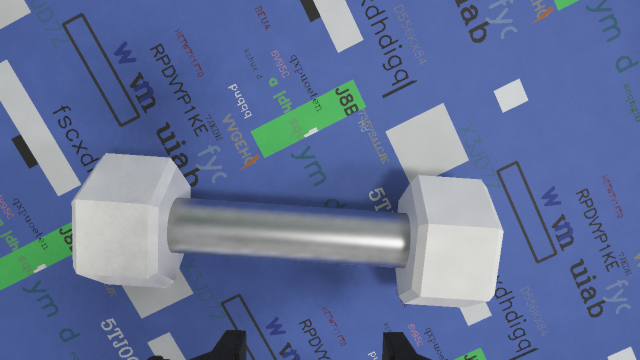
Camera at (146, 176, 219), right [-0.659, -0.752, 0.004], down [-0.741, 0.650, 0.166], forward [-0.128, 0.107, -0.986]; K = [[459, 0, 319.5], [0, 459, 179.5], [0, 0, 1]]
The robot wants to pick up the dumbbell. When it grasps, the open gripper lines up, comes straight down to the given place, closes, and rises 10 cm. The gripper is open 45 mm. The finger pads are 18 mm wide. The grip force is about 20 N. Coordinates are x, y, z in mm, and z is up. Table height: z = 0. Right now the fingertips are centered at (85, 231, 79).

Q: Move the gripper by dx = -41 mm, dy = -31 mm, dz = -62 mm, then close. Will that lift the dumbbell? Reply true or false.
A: false

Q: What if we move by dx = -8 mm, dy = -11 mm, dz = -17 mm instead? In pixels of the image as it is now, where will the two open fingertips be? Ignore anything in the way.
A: (290, 326) and (412, 327)

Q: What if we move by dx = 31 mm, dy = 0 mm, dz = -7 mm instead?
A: (187, 279) and (320, 281)
